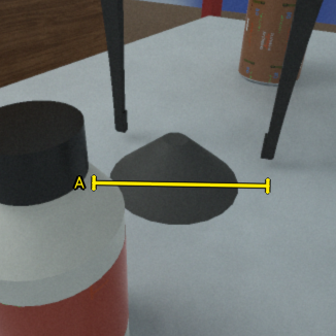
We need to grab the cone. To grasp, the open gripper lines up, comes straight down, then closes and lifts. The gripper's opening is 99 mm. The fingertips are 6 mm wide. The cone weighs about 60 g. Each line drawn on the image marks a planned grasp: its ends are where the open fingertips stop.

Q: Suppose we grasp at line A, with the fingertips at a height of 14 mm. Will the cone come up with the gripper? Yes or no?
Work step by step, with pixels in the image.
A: Open fingertips: (93, 182) and (267, 185)
Way in: clear.
The fingers overlap it by 3 mm from their tips.
They meet a corner or a slope.
That's too steep for friction to hold.
Answer: No
